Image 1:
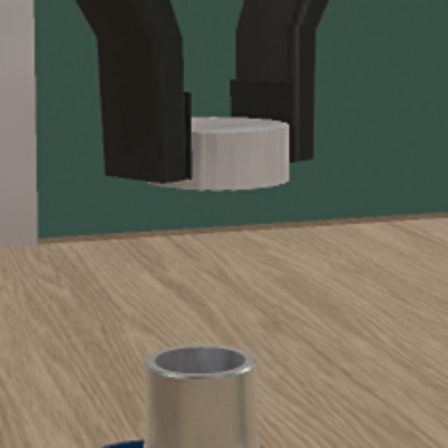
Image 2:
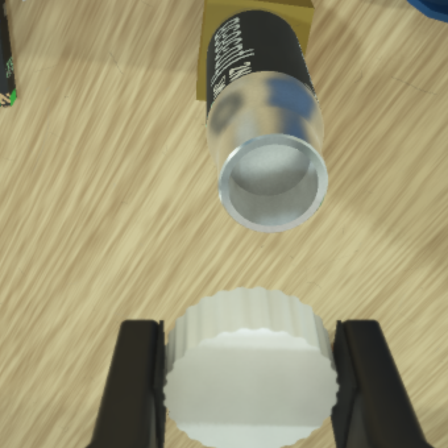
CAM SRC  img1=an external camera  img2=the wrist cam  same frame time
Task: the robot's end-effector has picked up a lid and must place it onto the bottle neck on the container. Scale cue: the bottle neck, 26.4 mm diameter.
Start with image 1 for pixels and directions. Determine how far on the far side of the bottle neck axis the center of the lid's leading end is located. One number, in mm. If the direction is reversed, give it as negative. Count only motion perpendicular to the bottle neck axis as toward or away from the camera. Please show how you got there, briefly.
Image 1: leading end at [215, 178], bottle neck at [200, 359]
Image 2: leading end at [247, 352], bottle neck at [273, 186]
Let g be the gap along the axis, d the offset away from image 1's camera, and s the offset to the right in image 1
s ≈ 4.3 mm
In image 1 it looks 39.0 mm out along the axis: 0.96 g + 0.28 d = 39.0
In image 2 it looks -10.1 mm across the axis (right is positive): 0.83 d + 0.55 s = -10.1
Solving: g = 45.0 mm, d = -15.0 mm
Answer: -15.0
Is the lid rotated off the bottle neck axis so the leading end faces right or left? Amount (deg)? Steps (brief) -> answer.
Leading end at [215, 178]
10 mm back along its center line: [215, 134]
If it were straight, that would be at [214, 134]
The difference has a component of 0.7 px right
At about 4.45 px/mm, that's 0.7 / 4.45 = 0.2 mm
Its tail end leans asin(0.2 / 10) = 1° that way, so its leading end points left
Answer: 1° left
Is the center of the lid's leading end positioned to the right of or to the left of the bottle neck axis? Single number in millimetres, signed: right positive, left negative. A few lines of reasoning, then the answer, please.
Leading end at [215, 178], bottle neck at [200, 359]
Gap along the axis ≈ 45.0 mm
Pushed straight on, it lands at [218, 379]
Its miss has a component of 18.5 px right
Scale that way ≈ 4.34 px/mm
Offset = 18.5 / 4.34 = 4.3 mm
Answer: 4.3
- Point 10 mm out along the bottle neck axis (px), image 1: [199, 317]
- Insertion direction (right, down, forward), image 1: [0.02, 1.00, 0.00]
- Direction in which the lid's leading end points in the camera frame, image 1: [0.00, 1.00, 0.00]
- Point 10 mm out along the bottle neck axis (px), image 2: [276, 207]
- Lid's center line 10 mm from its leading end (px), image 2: [250, 387]
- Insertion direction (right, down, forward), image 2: [0.00, -0.62, 0.78]
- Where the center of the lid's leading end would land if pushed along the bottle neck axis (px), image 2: [239, 235]
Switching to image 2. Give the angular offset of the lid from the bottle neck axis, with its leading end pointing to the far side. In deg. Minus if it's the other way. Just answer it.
-1
